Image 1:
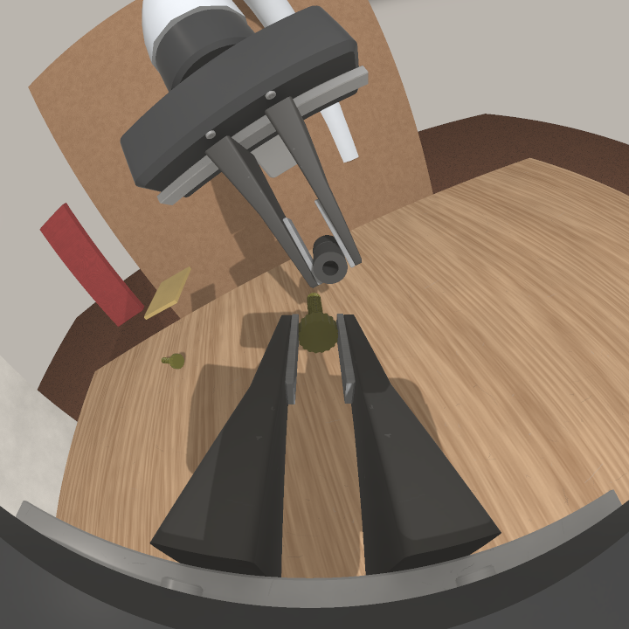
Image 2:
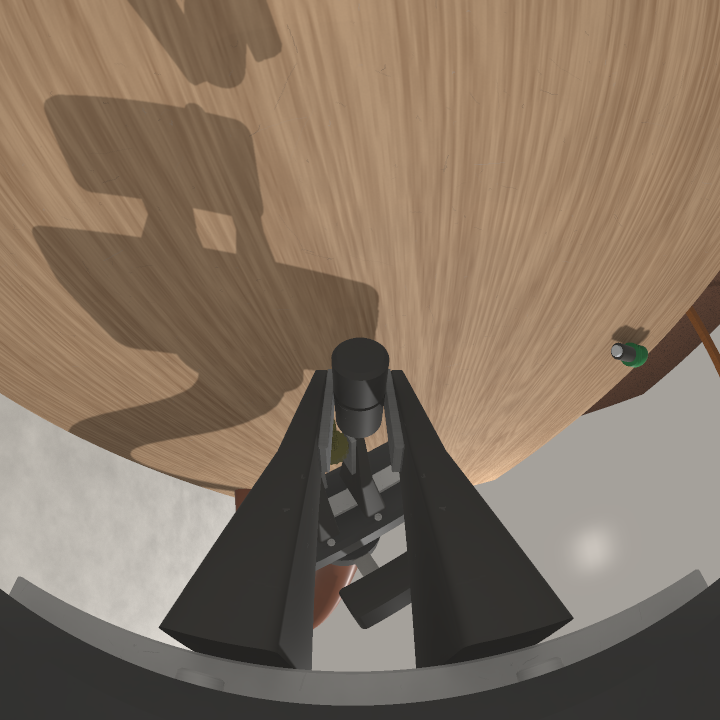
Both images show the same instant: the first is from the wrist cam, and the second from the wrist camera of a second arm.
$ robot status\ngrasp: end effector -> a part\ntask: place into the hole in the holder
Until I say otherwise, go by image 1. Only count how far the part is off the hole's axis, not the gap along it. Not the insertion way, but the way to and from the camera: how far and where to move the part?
8.8 mm closer to the camera

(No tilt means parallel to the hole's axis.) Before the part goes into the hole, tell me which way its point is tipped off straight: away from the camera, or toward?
Toward

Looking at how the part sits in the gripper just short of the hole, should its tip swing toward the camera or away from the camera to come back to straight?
Its tip should swing 4° away from the camera.

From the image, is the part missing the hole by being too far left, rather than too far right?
Yes

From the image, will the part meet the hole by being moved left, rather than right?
No

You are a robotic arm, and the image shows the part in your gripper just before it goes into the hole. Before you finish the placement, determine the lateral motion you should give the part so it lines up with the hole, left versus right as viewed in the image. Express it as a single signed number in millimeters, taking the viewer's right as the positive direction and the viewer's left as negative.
+8.3 mm

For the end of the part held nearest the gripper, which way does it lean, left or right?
right

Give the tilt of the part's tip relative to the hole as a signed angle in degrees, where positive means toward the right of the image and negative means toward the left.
-3°

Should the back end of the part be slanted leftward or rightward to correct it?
It should be slanted leftward.
